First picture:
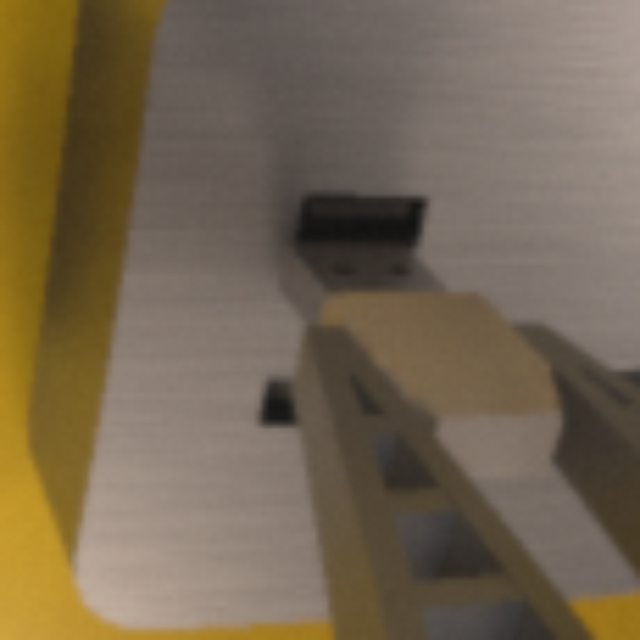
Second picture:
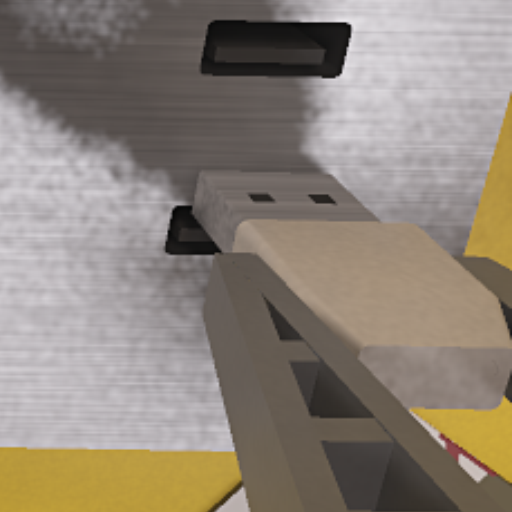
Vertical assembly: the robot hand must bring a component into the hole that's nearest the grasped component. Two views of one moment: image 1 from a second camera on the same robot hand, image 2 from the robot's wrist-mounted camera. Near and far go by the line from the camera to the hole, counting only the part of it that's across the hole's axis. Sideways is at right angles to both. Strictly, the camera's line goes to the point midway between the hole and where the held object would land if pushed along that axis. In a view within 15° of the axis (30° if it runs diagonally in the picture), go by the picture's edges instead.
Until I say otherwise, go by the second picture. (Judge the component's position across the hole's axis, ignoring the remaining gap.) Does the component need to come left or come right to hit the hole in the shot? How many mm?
Left, 3.8 mm
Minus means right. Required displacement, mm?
3.8 mm
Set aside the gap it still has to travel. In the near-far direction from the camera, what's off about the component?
It's too near the camera.
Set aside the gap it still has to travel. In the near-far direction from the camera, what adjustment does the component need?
Move it farther from the camera.
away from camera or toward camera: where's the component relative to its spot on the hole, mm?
toward camera, 1.8 mm
